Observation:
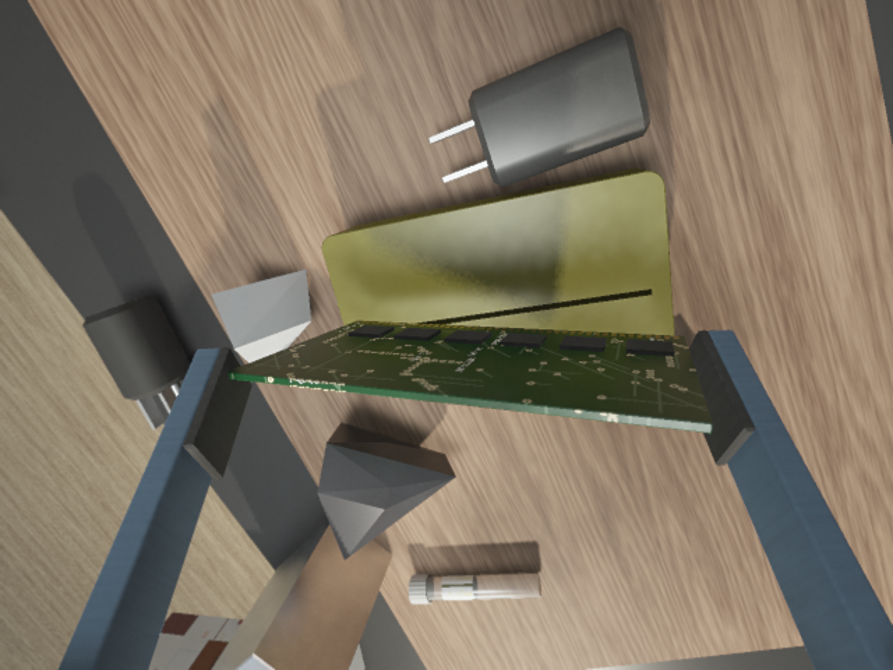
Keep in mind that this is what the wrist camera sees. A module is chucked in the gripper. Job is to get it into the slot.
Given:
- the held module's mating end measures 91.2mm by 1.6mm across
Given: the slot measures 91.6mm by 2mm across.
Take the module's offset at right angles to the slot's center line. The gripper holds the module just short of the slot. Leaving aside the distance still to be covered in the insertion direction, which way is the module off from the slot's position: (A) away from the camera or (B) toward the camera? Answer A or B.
B

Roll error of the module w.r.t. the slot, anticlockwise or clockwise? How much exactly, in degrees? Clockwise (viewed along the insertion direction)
Clockwise, 8°

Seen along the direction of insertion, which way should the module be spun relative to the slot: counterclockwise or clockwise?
It should be spun counterclockwise.

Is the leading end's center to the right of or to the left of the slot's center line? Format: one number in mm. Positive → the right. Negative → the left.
+0.6

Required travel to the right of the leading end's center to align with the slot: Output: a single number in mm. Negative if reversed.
-0.6

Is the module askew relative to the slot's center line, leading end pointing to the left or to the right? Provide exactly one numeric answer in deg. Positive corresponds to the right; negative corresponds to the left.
+11

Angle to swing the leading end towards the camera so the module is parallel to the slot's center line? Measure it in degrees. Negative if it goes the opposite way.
+4

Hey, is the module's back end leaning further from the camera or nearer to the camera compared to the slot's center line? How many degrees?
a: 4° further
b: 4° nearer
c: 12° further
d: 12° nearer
b
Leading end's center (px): x=500, y=329
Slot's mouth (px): x=503, y=313
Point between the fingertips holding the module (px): x=461, y=358
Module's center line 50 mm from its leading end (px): x=427, y=392
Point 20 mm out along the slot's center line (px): x=497, y=334
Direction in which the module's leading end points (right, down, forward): [0.37, -0.24, 0.90]
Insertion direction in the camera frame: [0.20, -0.35, 0.92]
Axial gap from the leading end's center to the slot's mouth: 25.9 mm
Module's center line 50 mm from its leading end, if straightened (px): x=475, y=424
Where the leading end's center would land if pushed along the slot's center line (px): x=508, y=302
